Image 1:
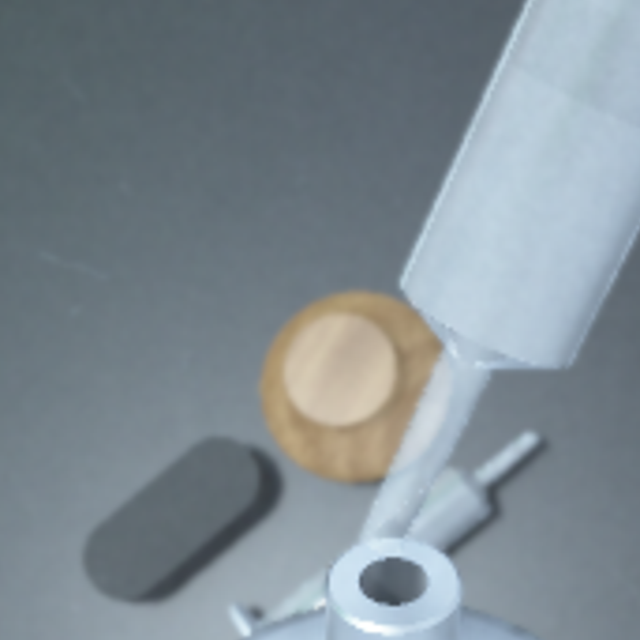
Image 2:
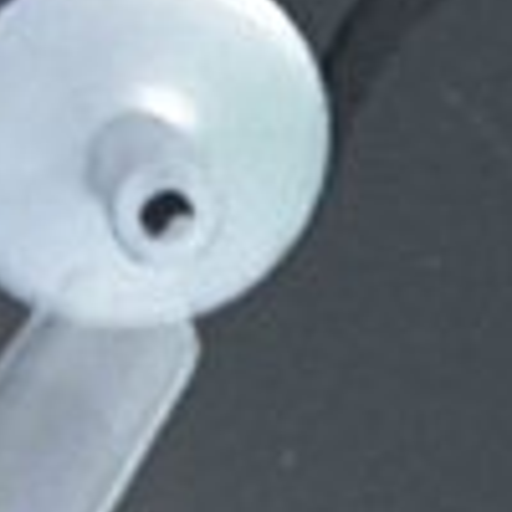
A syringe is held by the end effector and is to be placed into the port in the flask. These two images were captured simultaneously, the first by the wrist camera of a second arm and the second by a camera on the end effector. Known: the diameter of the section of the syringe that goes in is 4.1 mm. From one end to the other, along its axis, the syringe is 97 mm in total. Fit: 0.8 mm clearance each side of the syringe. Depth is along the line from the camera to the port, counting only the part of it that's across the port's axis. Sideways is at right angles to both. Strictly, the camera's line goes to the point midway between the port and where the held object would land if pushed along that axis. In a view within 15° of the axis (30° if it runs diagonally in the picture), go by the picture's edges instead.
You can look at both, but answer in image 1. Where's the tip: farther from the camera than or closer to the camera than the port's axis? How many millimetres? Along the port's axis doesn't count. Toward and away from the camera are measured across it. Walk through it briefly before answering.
Image 1: tip at (379, 543), port at (393, 581)
Image 2: tip at (186, 231), port at (167, 216)
Let g be the gap along the axis, d the offset away from image 1's camera, and s the offset to the right in image 1
s ≈ -1.1 mm
In image 1 it looks 2.9 mm out along the axis: 0.74 g + 0.68 d = 2.9
In image 2 it looks 1.0 mm across the axis (right is positive): -0.66 d - 0.75 s = 1.0
Solving: g = 4.2 mm, d = -0.3 mm
Answer: 0.3 mm closer
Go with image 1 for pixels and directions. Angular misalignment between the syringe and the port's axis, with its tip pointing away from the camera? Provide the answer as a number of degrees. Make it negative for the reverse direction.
-16
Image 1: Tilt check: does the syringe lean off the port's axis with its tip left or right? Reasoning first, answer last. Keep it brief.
Tip at (379, 543)
30 mm back along its center line: (543, 201)
If it were straight, that would be at (380, 207)
The difference has a component of 169.6 px right
At about 14.15 px/mm, that's 169.6 / 14.15 = 12.0 mm
Its back end leans asin(12.0 / 30) = 24° that way, so its tip points left
Answer: left
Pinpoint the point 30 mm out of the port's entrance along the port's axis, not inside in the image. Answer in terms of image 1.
(396, 259)
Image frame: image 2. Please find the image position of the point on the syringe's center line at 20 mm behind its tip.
(119, 333)
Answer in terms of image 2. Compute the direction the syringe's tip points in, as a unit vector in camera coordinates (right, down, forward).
[0.39, -0.40, 0.83]
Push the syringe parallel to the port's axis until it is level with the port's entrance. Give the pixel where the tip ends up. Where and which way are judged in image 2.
(178, 216)
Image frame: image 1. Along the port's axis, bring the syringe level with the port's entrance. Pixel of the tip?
(379, 583)
